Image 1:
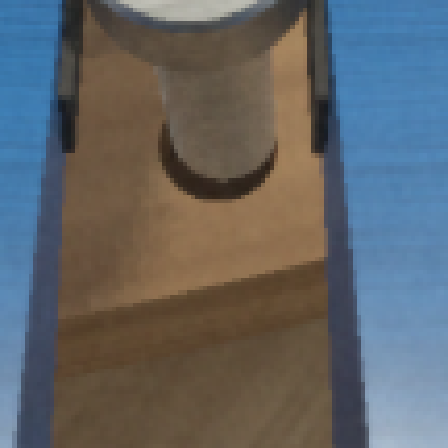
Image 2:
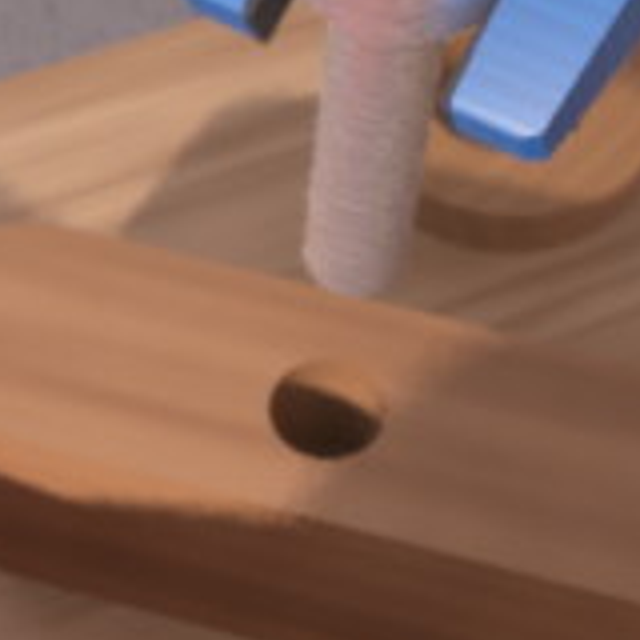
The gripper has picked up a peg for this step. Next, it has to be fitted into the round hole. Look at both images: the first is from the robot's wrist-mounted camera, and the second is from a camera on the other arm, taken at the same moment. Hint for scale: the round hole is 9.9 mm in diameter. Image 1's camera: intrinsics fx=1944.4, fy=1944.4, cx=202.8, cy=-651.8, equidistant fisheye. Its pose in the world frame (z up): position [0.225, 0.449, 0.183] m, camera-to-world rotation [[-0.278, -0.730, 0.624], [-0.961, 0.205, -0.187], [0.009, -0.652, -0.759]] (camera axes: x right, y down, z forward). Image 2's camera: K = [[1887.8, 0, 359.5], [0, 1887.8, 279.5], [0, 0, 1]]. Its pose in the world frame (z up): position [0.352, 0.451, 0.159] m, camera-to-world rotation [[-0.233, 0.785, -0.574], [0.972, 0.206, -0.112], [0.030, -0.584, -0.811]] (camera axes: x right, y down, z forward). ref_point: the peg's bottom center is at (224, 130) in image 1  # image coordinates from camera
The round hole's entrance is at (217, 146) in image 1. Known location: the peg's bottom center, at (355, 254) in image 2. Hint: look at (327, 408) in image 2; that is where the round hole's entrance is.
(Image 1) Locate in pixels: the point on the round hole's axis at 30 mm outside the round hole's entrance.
(224, 19)
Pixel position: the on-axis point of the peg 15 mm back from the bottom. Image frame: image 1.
(213, 63)
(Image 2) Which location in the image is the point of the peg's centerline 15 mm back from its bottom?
(372, 134)
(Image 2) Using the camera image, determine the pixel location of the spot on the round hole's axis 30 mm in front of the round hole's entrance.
(334, 181)
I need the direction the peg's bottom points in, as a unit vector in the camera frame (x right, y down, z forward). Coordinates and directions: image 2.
[-0.08, 0.55, 0.83]
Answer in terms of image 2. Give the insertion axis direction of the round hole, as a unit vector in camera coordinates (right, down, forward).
[-0.03, 0.58, 0.81]
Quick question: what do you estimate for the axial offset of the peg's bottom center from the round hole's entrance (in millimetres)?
16.8 mm
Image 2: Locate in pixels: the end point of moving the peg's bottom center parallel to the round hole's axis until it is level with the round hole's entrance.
(349, 373)
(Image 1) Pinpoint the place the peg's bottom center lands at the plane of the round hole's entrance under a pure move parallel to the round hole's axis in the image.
(220, 190)
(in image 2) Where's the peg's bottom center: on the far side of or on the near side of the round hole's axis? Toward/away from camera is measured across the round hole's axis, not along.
far side
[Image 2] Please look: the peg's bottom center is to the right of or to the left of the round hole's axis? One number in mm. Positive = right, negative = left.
1.7
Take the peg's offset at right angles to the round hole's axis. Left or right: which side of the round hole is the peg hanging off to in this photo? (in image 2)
right
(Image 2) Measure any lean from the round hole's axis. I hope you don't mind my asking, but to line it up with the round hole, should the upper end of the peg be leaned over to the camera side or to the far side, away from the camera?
Far side
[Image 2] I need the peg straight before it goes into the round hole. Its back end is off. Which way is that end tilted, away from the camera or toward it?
Toward the camera.
